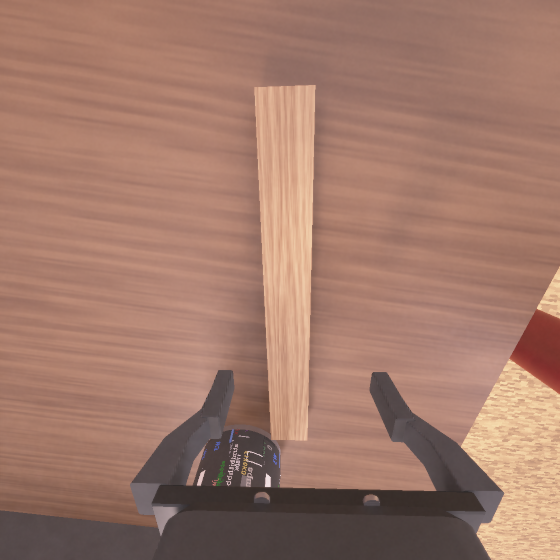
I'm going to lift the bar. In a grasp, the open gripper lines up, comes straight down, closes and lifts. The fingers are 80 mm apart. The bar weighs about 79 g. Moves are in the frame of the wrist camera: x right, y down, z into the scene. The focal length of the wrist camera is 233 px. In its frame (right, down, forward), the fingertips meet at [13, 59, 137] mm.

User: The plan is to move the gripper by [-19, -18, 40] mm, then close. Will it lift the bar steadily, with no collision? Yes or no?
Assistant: Yes
